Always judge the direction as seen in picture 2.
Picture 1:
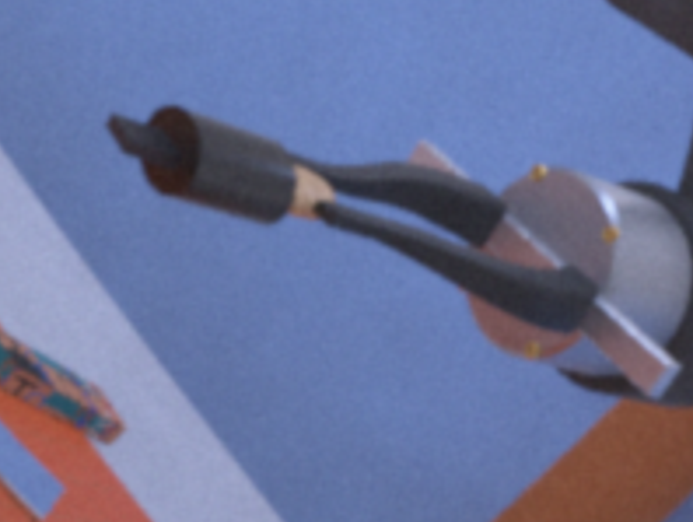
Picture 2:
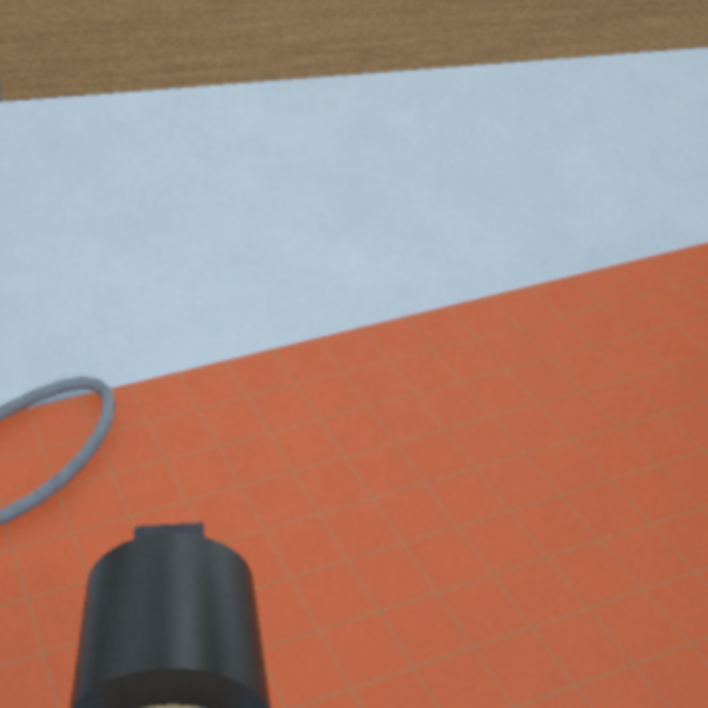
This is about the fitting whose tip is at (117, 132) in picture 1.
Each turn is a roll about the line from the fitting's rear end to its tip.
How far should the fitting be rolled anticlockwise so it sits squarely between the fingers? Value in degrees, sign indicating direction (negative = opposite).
-4

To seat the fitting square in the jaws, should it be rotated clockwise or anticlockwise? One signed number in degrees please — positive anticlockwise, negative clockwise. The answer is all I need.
-4
